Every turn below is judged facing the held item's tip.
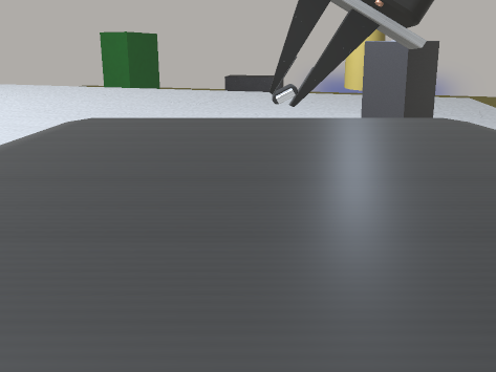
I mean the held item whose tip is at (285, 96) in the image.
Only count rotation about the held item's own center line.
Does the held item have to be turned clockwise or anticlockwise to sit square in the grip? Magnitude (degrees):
anticlockwise, 30°
